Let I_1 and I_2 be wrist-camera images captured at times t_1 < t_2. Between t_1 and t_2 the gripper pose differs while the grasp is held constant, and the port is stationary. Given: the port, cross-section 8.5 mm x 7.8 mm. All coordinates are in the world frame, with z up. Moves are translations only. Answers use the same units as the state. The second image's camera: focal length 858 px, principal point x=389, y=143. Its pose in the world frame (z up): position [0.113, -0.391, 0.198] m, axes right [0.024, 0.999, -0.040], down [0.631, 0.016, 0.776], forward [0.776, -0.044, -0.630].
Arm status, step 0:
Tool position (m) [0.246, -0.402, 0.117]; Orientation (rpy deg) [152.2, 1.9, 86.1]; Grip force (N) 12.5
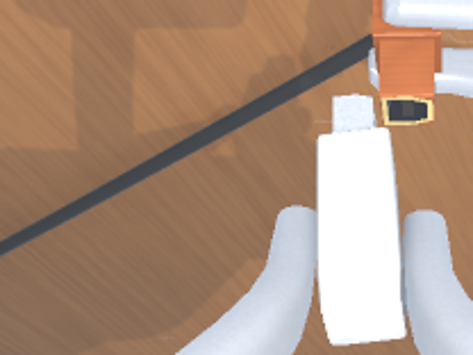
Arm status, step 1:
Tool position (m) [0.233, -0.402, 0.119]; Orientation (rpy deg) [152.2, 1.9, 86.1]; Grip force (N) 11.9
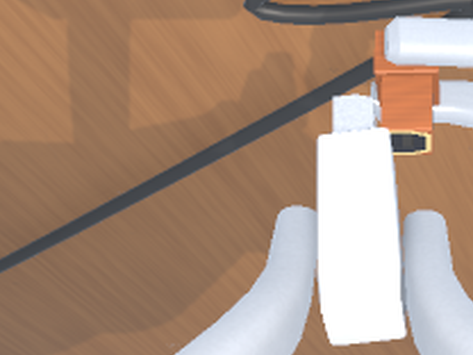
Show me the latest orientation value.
[152.2, 1.9, 86.1]
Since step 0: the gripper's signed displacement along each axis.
[-0.013, 0.000, 0.002]
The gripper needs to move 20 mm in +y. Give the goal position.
[0.233, -0.382, 0.119]
